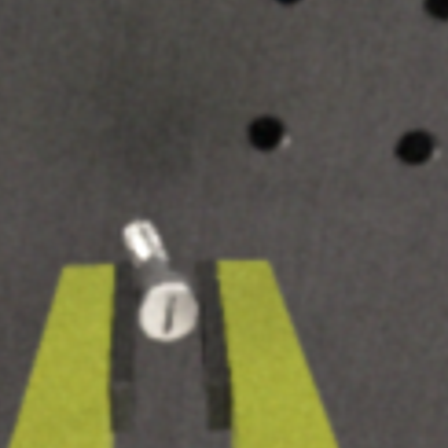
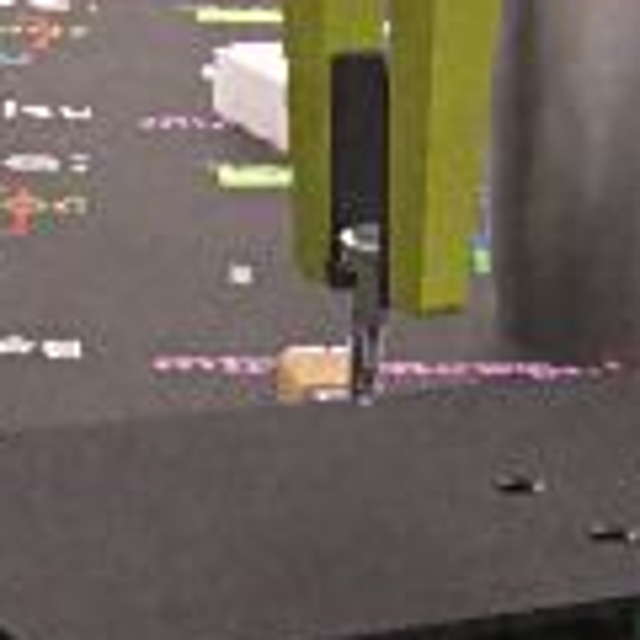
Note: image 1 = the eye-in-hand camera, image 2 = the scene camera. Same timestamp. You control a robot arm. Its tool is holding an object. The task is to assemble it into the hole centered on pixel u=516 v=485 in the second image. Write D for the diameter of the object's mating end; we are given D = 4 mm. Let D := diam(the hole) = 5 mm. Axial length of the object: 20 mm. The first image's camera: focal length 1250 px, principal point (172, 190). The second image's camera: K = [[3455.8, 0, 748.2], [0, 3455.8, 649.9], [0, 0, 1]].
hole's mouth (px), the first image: (266, 136)
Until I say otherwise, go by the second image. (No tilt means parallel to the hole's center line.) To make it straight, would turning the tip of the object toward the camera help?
Yes
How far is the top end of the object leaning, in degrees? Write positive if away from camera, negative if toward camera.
-9°
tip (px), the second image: (361, 396)
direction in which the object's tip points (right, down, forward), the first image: [-0.19, -0.44, 0.88]
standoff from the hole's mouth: 7.9 mm
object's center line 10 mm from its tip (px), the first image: (154, 272)
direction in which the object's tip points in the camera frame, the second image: [-0.15, 0.88, 0.46]
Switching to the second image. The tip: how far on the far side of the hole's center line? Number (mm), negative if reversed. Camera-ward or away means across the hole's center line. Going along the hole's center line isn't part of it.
+7.5
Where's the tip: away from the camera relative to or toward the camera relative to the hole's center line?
away
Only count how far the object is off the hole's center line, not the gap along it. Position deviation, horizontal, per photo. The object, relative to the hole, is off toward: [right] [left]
Left
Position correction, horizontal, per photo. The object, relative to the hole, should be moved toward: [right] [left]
Right
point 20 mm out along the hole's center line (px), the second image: (523, 316)
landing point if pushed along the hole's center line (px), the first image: (140, 208)
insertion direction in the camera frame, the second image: [-0.06, 0.94, 0.32]
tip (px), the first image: (140, 234)
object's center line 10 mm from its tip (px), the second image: (369, 316)
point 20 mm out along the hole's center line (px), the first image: (281, 200)
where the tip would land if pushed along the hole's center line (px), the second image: (359, 461)
